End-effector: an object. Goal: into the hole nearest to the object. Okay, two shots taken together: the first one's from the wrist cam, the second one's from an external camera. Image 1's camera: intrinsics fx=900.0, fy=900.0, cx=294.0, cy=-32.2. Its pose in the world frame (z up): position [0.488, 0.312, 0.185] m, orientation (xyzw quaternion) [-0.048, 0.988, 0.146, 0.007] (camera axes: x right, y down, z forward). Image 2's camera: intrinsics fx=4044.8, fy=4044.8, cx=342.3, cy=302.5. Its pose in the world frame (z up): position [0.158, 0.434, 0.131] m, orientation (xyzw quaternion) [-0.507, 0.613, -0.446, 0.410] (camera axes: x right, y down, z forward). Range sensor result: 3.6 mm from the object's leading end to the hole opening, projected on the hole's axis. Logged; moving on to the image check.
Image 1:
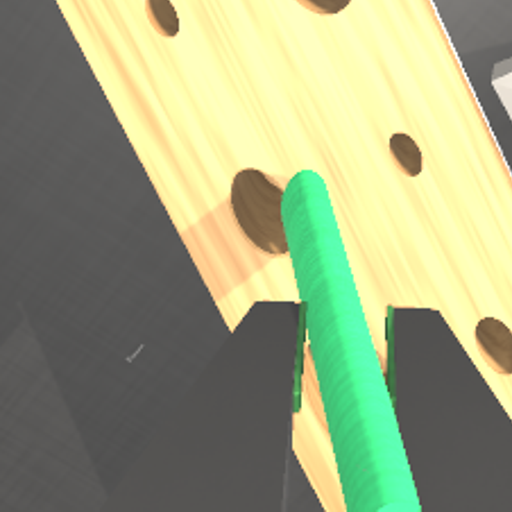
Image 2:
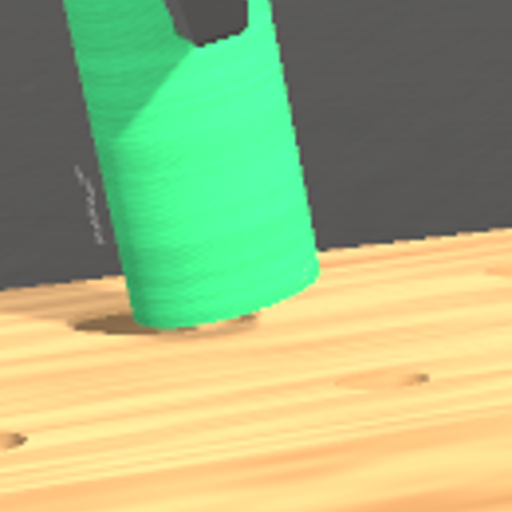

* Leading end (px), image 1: (304, 205)
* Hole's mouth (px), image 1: (263, 213)
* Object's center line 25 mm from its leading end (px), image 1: (333, 314)
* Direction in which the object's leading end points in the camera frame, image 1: [-0.16, -0.44, 0.88]
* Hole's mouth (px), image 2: (164, 317)
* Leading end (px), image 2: (227, 294)
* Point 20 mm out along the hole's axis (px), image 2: (170, 84)
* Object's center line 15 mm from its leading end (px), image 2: (194, 134)
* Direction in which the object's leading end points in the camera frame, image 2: [0.16, 0.87, 0.47]
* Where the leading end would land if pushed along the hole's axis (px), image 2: (225, 335)
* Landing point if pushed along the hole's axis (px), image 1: (306, 196)

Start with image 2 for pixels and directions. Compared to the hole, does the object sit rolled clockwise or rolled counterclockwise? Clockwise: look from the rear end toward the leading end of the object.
Clockwise

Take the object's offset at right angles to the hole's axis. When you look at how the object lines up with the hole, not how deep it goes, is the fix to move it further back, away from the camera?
Yes

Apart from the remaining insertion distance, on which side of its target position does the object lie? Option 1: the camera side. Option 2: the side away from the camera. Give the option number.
1

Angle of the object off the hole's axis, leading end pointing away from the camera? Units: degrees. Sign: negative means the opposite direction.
17

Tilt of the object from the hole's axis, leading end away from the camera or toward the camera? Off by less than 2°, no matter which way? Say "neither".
Away

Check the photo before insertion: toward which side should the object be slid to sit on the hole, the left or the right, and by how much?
The left, 5.2 mm

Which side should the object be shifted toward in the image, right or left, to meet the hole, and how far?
Left, 5.2 mm

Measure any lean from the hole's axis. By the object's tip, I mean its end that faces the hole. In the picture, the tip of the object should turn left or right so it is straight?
left

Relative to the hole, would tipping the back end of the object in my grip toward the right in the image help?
Yes

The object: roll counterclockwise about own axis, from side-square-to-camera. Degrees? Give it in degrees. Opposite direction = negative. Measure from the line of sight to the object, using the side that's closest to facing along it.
8
